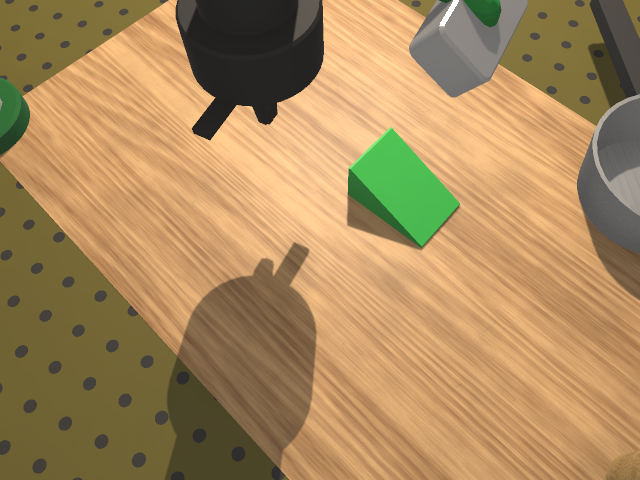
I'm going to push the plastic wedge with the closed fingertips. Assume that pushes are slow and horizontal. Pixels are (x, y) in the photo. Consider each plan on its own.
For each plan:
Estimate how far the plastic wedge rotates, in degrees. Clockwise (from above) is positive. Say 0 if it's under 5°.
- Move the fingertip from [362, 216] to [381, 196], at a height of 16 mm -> 0
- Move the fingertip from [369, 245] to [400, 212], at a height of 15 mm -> -15
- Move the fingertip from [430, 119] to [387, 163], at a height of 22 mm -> -25
